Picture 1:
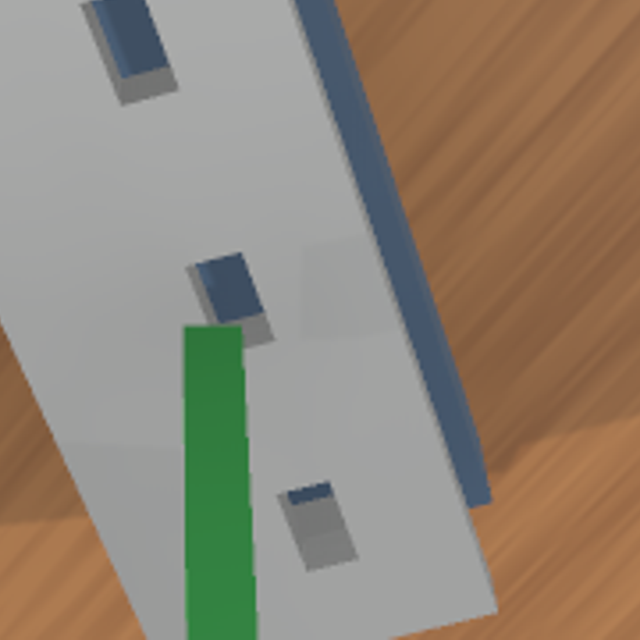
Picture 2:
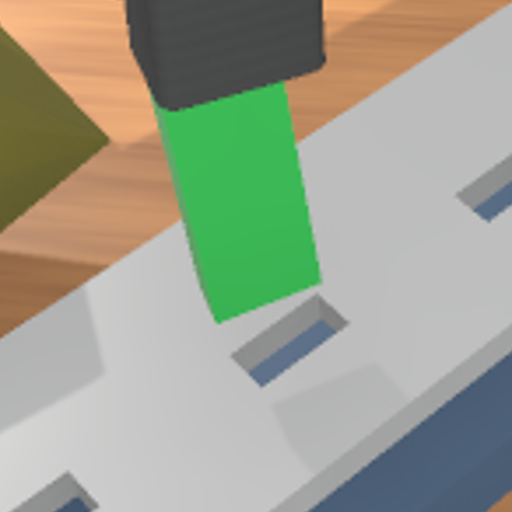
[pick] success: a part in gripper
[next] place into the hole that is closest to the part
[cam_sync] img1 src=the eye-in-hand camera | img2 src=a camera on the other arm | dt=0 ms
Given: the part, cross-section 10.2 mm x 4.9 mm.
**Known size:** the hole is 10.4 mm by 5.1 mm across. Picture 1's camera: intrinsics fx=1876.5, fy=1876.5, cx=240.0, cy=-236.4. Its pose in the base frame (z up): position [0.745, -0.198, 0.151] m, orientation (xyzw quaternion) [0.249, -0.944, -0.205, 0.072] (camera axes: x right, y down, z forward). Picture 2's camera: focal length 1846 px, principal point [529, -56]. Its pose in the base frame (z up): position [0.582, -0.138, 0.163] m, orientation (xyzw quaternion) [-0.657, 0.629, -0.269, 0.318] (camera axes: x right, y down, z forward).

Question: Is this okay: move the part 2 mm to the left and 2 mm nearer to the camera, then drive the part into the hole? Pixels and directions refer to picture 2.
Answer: No. That move goes the wrong way. Roll the part 17.3 degrees anticlockwise, as seen from its back end. Move the part 2 mm to the right and 2 mm nearer to the camera. Then slide it straight in.
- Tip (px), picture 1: [212, 372]
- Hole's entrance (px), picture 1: [230, 304]
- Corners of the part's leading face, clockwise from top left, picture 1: [183, 325], [242, 324], [241, 418], [183, 419]
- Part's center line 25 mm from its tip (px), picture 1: [220, 621]
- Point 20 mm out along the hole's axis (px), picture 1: [238, 480]
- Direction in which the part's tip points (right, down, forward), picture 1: [-0.03, -0.42, 0.91]
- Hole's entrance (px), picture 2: [289, 339]
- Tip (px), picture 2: [260, 284]
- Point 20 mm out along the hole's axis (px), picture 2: [259, 198]
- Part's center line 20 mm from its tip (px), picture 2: [227, 135]
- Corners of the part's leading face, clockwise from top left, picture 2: [199, 286], [303, 246], [322, 282], [216, 324]
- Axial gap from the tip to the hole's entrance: 7 mm
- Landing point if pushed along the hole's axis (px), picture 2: [271, 331]
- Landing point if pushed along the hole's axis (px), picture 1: [210, 315]
